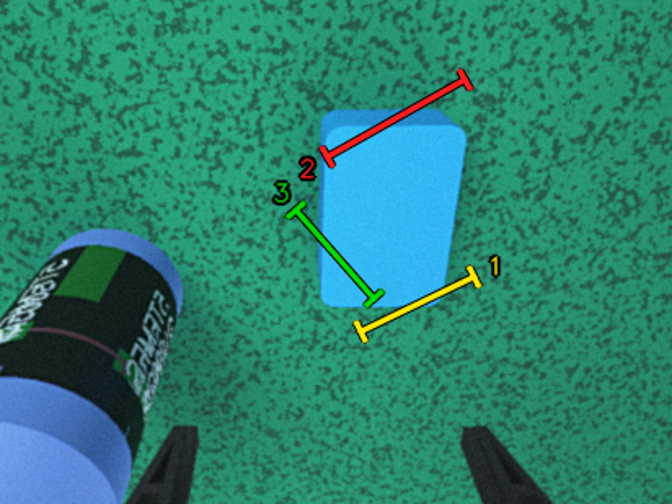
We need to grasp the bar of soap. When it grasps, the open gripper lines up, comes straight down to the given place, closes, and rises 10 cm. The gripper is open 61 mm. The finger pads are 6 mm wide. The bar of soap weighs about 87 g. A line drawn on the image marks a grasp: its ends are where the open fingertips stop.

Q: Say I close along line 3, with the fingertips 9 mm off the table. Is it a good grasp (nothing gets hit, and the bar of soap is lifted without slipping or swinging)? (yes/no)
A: no
